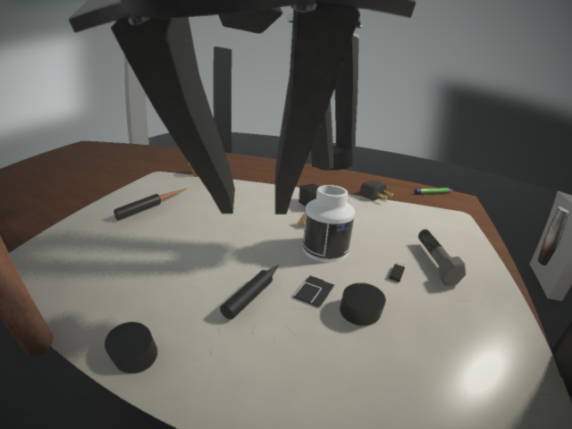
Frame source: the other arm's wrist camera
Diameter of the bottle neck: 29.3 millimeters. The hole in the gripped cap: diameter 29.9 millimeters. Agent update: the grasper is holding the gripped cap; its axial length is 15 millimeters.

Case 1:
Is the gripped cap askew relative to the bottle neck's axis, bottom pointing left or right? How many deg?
9.2° right
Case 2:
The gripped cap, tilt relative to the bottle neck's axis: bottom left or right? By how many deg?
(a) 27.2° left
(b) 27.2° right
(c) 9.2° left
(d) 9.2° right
d
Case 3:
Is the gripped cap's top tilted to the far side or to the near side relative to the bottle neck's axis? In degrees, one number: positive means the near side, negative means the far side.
-0.6
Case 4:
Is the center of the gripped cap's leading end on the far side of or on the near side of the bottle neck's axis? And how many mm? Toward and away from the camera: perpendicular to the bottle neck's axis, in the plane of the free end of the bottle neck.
Unclear from this view: somewhere between 8.0 mm to the near side and 4.0 mm to the far side. A closer look or another angle would help.
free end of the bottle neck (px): (332, 190)
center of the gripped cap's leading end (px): (335, 165)
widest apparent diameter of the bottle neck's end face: 30 px
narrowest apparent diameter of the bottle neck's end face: 10 px
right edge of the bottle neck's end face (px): (347, 192)
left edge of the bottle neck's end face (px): (317, 188)
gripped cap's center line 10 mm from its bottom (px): (334, 154)
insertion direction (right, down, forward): [-0.03, 0.90, 0.43]
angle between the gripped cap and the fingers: 4.0°
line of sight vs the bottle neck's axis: 69.7°
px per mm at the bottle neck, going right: 1.1
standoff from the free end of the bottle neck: 24.5 mm
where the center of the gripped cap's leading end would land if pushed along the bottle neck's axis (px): (332, 190)
